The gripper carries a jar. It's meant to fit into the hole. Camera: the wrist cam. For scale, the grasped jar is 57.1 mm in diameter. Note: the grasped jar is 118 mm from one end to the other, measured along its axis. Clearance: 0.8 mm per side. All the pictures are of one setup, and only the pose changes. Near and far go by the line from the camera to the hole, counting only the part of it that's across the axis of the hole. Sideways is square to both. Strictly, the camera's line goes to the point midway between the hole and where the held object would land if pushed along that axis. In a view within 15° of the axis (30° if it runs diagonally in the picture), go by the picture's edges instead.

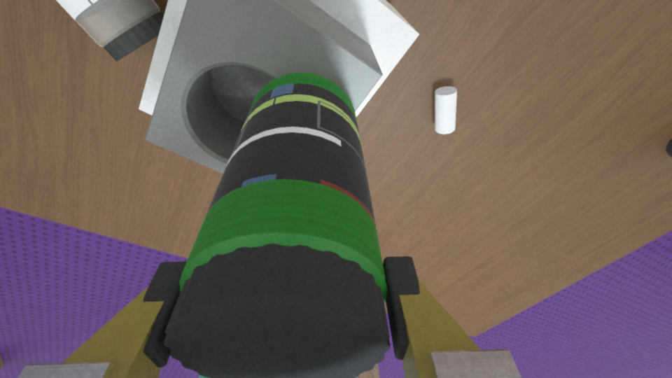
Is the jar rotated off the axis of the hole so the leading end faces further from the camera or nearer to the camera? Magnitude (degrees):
0°

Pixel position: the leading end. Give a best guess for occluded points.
(304, 124)

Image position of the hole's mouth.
(242, 121)

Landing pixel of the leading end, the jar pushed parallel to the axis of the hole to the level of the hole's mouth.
(304, 123)

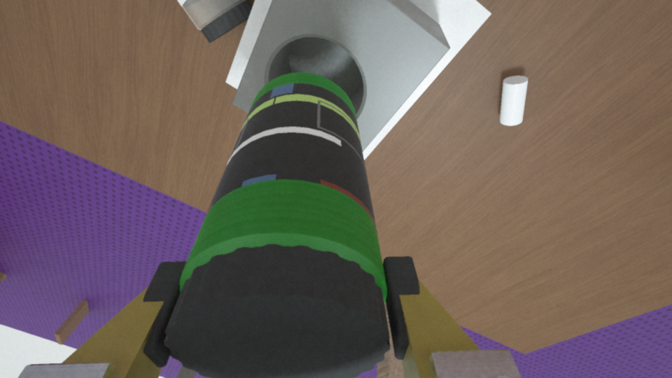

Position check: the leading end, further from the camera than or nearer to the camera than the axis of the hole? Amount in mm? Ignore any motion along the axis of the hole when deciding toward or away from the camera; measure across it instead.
Further, 6.2 mm

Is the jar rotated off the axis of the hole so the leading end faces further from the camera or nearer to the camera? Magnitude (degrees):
Further, 5°

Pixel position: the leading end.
(304, 123)

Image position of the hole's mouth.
(314, 90)

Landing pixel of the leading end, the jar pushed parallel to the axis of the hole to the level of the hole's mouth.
(314, 101)

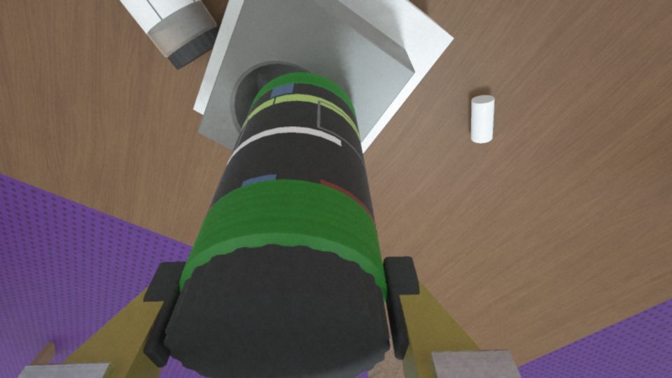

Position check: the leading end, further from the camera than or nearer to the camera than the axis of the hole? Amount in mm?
Nearer, 9.0 mm

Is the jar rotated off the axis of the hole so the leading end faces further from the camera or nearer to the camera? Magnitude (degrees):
0°

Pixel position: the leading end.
(304, 123)

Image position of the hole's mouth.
(282, 116)

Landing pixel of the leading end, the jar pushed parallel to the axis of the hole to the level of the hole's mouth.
(308, 114)

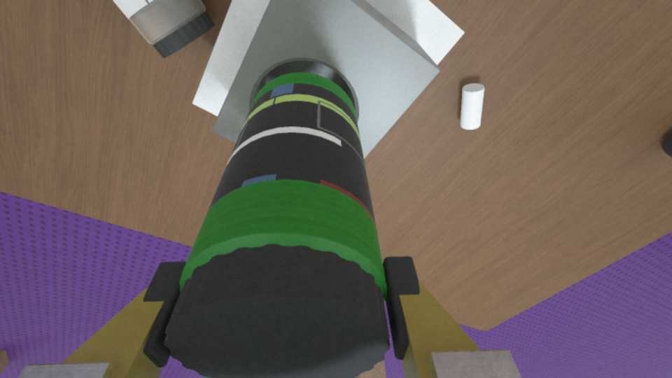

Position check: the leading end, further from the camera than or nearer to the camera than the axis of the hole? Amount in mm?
Nearer, 0.3 mm

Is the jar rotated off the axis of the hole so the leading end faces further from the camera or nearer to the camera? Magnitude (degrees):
0°

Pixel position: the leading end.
(304, 123)

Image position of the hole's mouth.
(304, 114)

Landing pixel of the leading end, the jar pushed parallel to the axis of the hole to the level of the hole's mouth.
(305, 113)

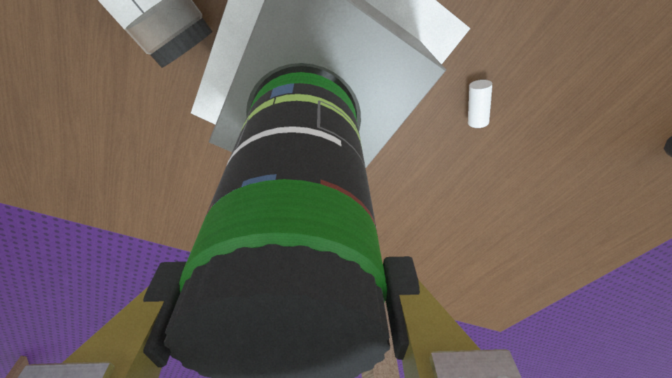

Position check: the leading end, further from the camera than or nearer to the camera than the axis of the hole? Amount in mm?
0.0 mm

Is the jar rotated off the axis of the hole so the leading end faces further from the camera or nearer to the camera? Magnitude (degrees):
0°

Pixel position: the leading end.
(304, 123)

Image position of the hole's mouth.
(304, 121)

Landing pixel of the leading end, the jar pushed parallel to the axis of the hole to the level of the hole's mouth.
(304, 121)

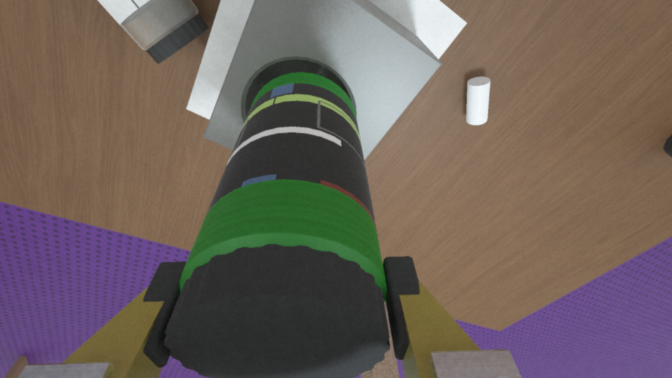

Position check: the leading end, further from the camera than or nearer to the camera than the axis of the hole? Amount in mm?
Further, 2.4 mm

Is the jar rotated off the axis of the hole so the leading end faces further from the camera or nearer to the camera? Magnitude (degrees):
0°

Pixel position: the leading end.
(304, 123)

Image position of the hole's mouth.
(299, 116)

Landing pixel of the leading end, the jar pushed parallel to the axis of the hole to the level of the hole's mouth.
(304, 120)

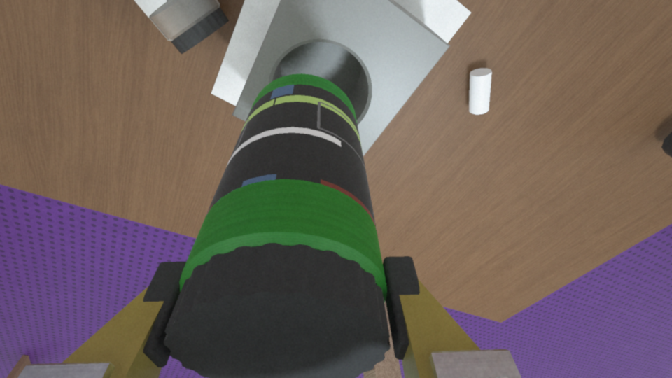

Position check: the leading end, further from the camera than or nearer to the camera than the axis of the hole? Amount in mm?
Further, 6.5 mm

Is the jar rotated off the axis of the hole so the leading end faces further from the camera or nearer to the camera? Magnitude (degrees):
0°

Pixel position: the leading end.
(304, 125)

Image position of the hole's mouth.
(320, 95)

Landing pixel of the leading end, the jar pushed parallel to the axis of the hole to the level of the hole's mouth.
(306, 103)

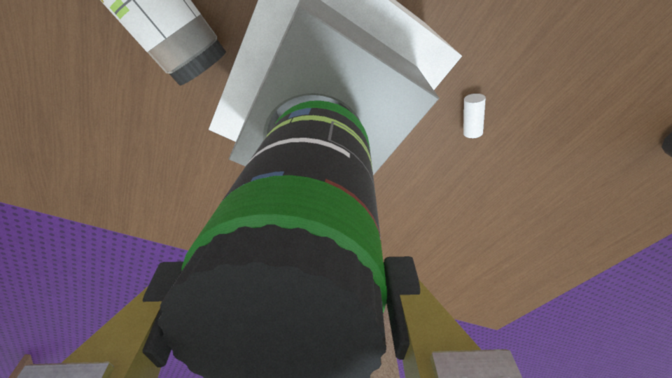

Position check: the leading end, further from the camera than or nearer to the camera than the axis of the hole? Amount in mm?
Nearer, 4.7 mm

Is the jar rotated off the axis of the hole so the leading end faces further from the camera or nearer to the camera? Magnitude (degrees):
Further, 9°

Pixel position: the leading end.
(319, 149)

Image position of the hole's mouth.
(314, 141)

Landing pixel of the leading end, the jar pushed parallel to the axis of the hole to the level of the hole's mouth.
(319, 135)
